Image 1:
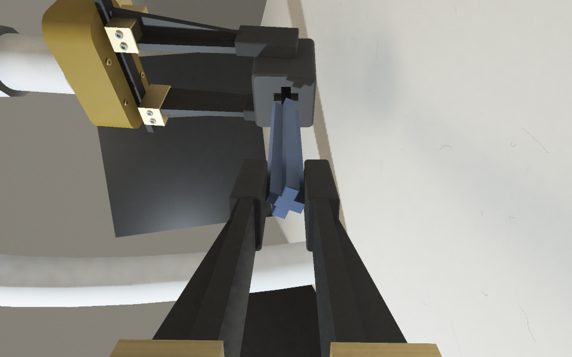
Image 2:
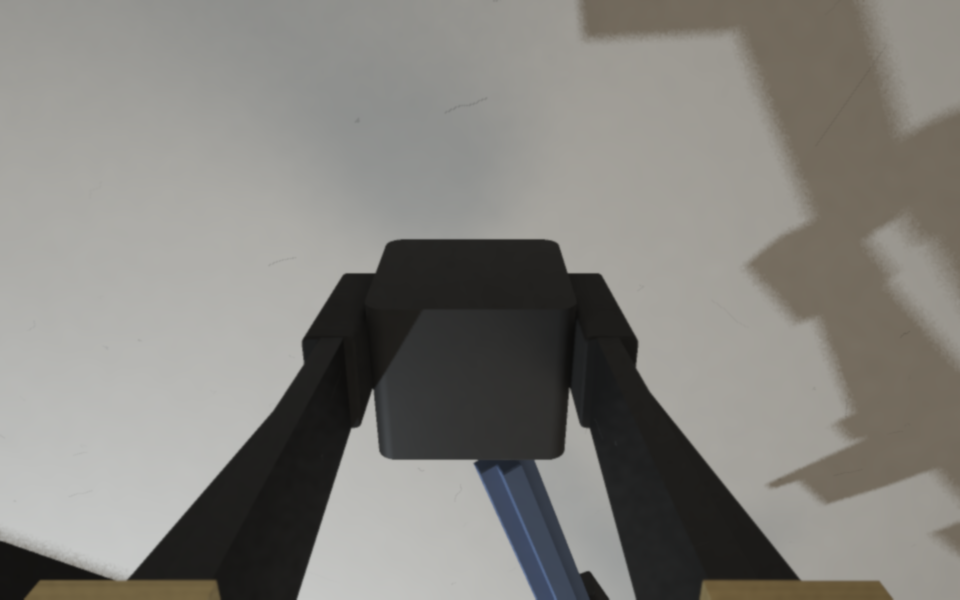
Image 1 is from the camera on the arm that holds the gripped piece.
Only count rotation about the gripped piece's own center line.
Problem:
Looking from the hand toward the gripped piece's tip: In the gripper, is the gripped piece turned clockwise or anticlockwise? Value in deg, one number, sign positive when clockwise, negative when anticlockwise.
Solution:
22
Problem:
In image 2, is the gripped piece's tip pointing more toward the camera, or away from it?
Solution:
toward
